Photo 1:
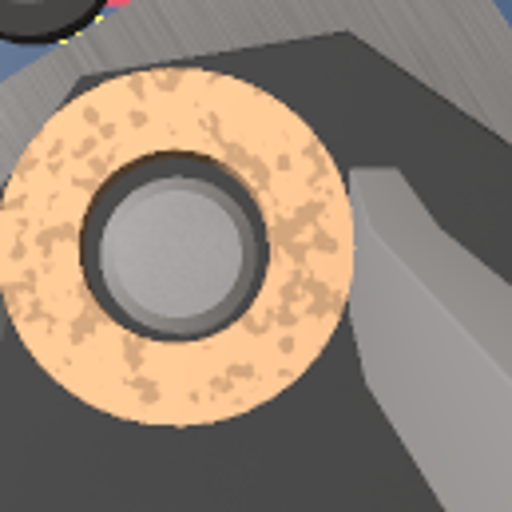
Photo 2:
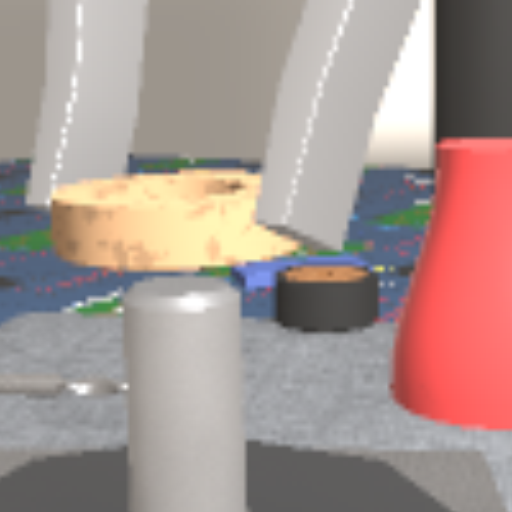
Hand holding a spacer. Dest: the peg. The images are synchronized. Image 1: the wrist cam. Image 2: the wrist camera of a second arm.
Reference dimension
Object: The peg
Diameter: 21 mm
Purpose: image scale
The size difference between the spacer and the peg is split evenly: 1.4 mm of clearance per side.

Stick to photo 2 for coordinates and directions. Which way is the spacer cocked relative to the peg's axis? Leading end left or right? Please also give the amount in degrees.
0°
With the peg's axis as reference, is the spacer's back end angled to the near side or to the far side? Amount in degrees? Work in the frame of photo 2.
0°
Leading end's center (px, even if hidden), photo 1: x=177, y=250
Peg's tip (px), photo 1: x=178, y=254
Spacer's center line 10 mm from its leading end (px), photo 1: x=175, y=246
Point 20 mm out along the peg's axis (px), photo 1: x=175, y=244
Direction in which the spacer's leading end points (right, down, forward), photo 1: [0.00, 0.05, 1.00]
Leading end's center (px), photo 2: x=178, y=244
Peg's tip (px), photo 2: x=180, y=285
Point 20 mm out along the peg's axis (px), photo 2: x=175, y=173
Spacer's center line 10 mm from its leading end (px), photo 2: x=176, y=188
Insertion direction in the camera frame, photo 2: [0.04, 0.99, 0.15]
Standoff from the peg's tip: 7.3 mm
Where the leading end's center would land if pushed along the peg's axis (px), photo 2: x=180, y=285
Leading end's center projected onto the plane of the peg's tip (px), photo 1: x=178, y=254
